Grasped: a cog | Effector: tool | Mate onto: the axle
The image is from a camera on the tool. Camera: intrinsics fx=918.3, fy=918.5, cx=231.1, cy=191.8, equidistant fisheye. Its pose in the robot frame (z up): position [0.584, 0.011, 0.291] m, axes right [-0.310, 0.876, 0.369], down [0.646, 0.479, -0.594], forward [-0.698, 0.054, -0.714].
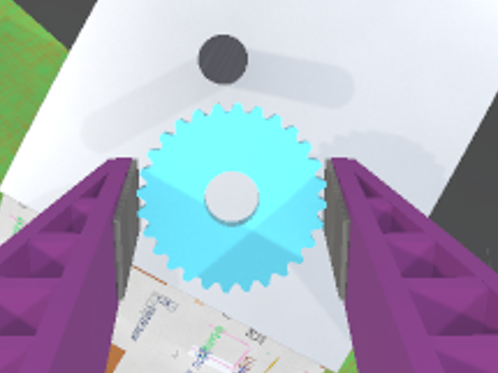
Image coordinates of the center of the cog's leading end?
[231, 195]

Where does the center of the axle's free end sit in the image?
[222, 59]

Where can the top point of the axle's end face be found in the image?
[222, 34]

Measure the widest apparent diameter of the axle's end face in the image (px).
50 px

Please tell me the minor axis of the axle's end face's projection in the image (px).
49 px

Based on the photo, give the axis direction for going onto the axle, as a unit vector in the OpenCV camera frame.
[0.00, -0.11, 0.99]

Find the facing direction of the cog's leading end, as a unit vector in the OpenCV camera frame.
[0.00, -0.11, 0.99]

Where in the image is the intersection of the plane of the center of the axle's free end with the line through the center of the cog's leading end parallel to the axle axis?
[231, 190]

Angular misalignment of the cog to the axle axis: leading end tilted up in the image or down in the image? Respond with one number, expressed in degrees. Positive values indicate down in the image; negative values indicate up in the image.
0

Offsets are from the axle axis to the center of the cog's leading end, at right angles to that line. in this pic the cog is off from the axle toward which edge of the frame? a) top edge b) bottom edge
b

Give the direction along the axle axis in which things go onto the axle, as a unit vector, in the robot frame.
[-0.77, 0.00, -0.64]

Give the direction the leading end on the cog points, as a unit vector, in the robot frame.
[-0.77, 0.00, -0.64]

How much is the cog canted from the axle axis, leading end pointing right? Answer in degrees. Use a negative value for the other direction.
0

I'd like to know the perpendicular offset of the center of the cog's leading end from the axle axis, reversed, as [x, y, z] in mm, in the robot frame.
[-15.3, -15.3, 18.2]

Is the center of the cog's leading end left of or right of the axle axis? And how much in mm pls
Right, 1.9 mm

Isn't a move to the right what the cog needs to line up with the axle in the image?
No
